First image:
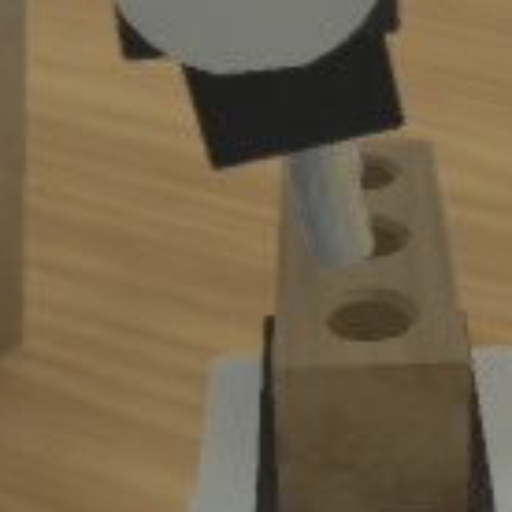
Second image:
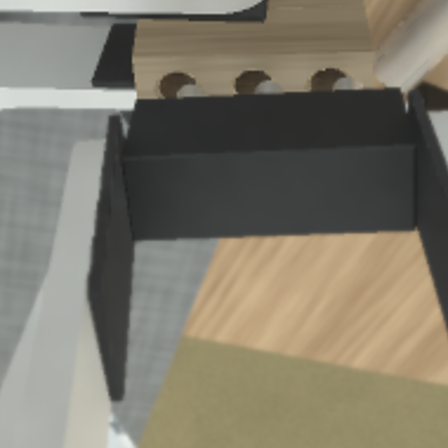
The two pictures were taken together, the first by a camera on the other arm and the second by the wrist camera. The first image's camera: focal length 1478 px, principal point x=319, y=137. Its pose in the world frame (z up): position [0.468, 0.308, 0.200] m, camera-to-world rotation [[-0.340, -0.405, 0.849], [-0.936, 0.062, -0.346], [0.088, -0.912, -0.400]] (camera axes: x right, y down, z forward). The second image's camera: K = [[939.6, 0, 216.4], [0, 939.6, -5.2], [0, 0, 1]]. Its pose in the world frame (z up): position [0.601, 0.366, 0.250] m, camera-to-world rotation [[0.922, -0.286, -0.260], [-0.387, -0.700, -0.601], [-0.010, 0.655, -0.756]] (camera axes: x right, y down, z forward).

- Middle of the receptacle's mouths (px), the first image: x=363, y=236
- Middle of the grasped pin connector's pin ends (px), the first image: x=334, y=177
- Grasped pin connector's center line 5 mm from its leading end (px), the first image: x=319, y=122
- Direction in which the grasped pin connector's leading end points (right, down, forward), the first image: [0.23, 0.88, 0.41]
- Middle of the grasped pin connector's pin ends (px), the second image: x=269, y=94
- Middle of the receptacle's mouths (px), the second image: x=253, y=88
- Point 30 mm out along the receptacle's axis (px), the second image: x=256, y=234
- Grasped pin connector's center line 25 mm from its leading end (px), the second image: x=269, y=187
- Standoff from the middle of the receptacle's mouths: 4 mm
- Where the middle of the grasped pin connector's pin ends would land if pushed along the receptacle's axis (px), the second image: x=268, y=77
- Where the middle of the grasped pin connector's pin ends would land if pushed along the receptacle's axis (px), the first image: x=335, y=223
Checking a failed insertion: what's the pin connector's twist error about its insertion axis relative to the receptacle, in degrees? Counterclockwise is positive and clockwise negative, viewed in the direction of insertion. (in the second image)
2°
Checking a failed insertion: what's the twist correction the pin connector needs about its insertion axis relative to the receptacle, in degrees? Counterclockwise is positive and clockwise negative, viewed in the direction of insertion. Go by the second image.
-2°
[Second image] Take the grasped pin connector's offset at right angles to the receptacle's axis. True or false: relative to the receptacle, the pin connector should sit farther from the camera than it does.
True
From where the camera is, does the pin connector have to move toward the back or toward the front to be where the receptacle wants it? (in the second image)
back
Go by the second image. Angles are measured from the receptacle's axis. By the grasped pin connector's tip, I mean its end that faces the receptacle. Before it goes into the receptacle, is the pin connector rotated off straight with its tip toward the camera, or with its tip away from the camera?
It's rotated with its tip away from the camera.
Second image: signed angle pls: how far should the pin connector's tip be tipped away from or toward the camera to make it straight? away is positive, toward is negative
-11°
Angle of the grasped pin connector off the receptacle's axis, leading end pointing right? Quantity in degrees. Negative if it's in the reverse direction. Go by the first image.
+11
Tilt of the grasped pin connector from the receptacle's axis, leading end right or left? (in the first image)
Right
